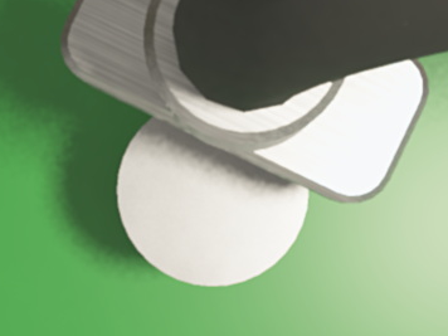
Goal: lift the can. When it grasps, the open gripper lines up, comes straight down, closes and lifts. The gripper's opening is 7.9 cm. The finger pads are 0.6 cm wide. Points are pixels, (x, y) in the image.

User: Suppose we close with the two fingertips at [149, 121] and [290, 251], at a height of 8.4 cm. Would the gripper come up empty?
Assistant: No
